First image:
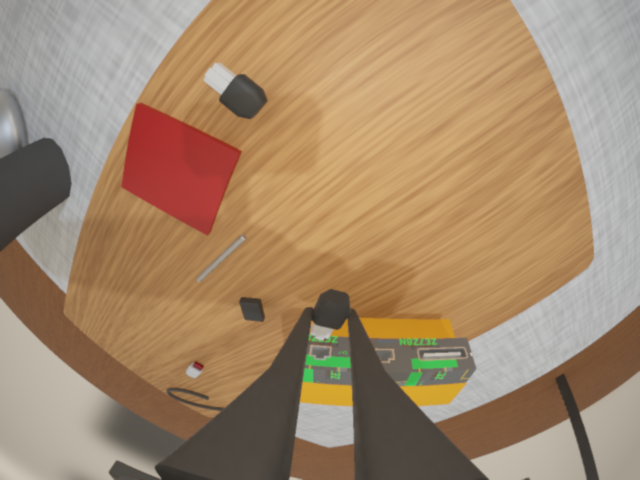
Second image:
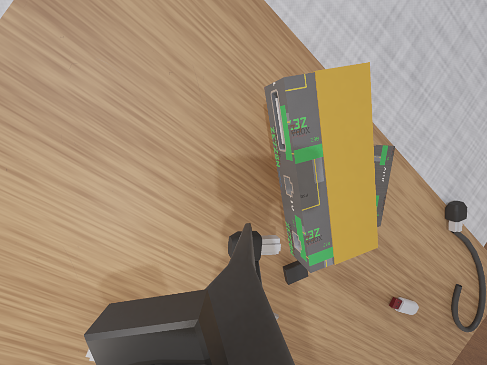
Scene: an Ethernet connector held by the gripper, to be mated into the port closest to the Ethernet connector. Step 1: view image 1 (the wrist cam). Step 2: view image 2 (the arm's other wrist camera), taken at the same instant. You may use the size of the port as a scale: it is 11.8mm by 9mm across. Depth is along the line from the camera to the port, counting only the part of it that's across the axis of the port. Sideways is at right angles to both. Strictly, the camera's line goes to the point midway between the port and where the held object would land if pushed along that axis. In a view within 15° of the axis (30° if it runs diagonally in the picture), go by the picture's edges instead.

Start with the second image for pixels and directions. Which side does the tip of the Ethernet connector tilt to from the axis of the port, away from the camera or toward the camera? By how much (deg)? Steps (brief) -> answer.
If it were straight, the Ethernet connector would be seen about 73° from end-on
It's seen about 64° from end-on
Its tail end leans 73 - 64 = 9° toward the camera, so its tip points away from the camera
=> Away, 9°
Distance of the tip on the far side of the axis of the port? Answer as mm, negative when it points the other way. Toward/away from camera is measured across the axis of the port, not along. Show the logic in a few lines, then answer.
The second image: tip at [277, 244], port at [296, 241]
The first image: tip at [319, 332], port at [320, 351]
Let g be the gap along the axis, d the offset away from the second image's camera, and s the offset downward in the second image
s ≈ -2.4 mm
In the second image it looks 13.3 mm out along the axis: 0.93 g + 0.36 d = 13.3
In the first image it looks 11.9 mm out along the axis: 0.56 g + 0.73 d - 0.39 s = 11.9
Solving: g = 12.1 mm, d = 5.8 mm
=> 5.8
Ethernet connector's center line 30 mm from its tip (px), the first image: [335, 303]
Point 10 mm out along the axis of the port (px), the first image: [320, 342]
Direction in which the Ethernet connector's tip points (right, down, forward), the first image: [-0.30, 0.78, 0.55]
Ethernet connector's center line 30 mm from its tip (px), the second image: [237, 246]
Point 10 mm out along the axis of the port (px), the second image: [283, 246]
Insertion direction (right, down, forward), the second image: [0.94, -0.25, 0.23]
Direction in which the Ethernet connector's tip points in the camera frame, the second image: [0.95, 0.04, 0.31]
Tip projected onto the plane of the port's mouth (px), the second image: [292, 239]
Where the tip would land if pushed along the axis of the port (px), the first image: [319, 343]
